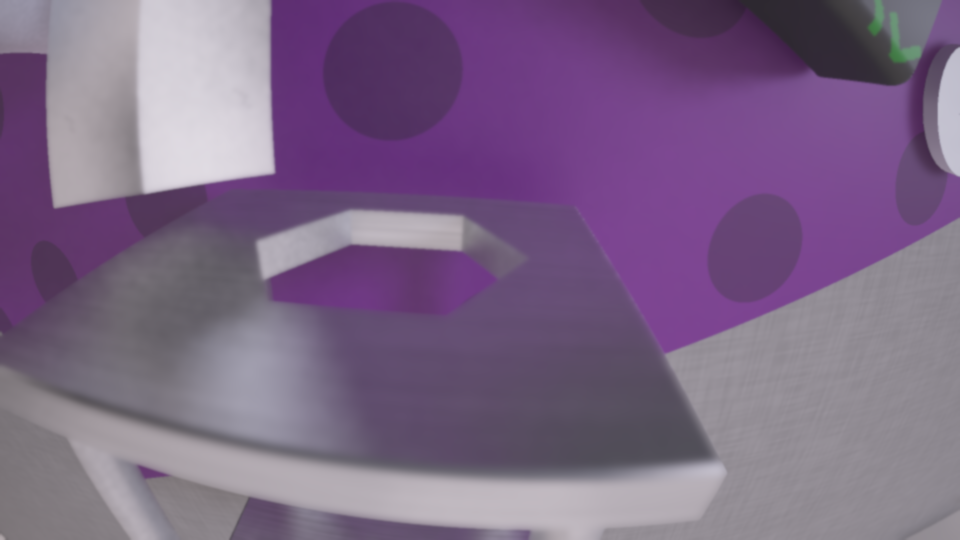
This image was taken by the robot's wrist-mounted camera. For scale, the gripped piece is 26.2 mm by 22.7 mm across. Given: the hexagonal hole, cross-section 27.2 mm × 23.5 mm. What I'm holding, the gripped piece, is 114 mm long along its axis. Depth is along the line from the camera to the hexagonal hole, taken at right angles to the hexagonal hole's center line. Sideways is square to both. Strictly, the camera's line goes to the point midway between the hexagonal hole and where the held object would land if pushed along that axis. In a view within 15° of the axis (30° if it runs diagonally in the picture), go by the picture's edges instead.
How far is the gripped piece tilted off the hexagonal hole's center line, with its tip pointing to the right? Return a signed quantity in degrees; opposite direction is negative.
+1

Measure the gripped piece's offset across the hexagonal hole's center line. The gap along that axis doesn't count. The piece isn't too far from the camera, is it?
Yes, it is.

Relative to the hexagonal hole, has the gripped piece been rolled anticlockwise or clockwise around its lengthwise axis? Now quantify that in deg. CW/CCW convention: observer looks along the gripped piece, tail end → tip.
0°

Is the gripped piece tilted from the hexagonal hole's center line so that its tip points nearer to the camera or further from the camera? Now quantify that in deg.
nearer, 10°

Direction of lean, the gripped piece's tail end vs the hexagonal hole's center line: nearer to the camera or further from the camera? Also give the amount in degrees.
further, 10°
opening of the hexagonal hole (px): (385, 248)
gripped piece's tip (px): (169, 185)
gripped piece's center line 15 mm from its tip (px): (164, 45)
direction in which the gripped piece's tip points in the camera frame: [0.03, 0.96, 0.27]
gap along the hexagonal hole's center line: 6 mm
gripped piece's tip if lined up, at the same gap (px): (384, 188)
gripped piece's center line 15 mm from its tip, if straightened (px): (161, 42)
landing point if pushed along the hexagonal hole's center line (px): (177, 237)
